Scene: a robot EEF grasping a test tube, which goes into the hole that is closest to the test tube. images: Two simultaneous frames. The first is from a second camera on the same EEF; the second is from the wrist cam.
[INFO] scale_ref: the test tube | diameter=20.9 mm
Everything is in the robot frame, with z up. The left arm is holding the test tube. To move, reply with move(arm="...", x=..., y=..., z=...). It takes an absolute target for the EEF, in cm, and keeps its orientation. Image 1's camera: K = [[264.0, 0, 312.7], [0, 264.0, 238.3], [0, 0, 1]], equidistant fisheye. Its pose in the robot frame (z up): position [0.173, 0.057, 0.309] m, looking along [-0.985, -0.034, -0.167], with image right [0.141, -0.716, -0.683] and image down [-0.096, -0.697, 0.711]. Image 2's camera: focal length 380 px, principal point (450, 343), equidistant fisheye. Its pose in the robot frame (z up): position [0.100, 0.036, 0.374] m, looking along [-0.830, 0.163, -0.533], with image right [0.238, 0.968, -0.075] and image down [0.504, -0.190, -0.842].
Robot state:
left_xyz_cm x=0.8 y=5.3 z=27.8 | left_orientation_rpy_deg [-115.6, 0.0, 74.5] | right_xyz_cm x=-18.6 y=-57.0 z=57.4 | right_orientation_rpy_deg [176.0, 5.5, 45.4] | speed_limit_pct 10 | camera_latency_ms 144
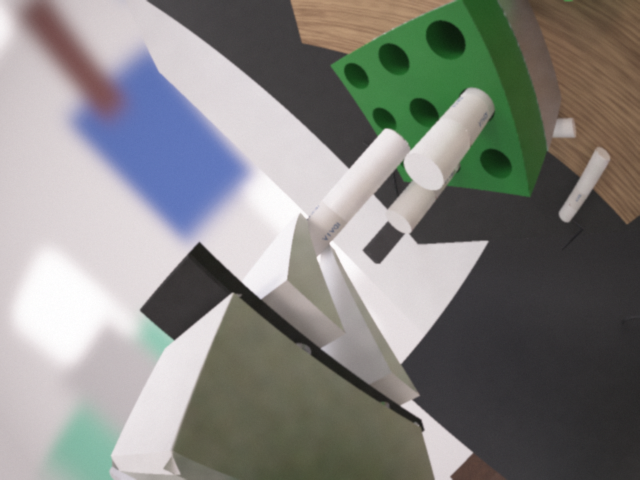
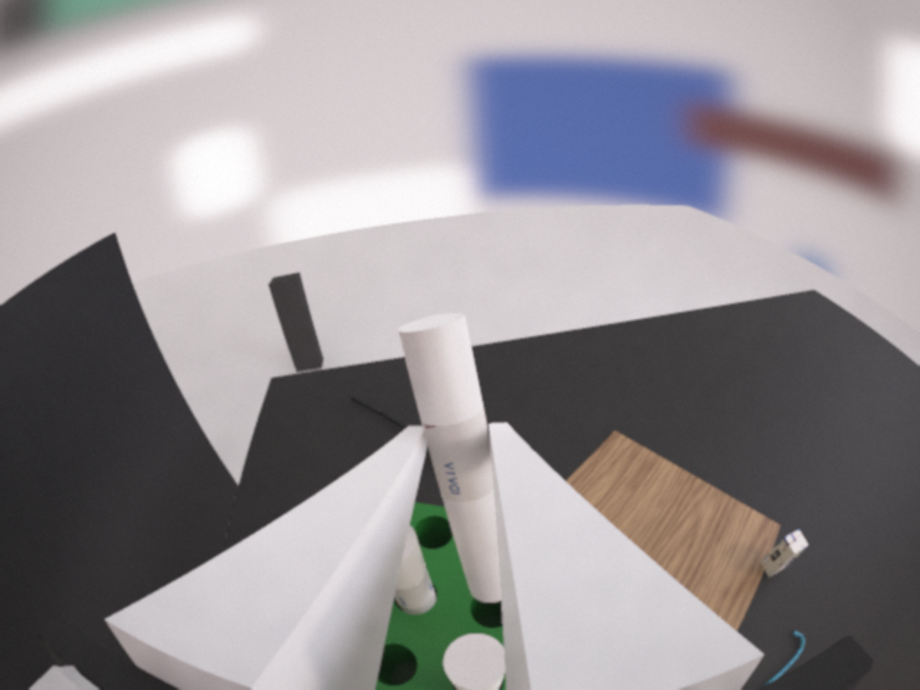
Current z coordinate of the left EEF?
27.8 cm

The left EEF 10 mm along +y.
move(arm="left", x=0.8, y=6.3, z=27.8)

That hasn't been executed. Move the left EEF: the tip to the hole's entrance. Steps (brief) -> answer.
Now at x=0.8 y=5.3 z=27.8
Move by x=0.0 y=0.0 z=-3.4
x: 0.8 + 0.0 = 0.8
y: 5.3 + 0.0 = 5.3
z: 27.8 - 3.4 = 24.4
=> move(arm="left", x=0.8, y=5.3, z=24.4)
